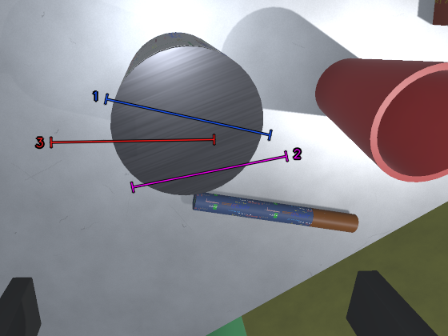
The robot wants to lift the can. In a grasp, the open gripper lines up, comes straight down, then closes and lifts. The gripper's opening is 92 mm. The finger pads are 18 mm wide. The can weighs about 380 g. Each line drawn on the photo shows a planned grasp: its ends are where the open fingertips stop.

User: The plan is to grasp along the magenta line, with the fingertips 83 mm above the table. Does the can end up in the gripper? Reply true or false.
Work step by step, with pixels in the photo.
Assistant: Open fingertips: [132, 187] and [286, 156]
Way in: clear.
The fingers overlap it by 27 mm from their tips.
They only catch its edge, so the first finger pushes it aside.
Answer: false
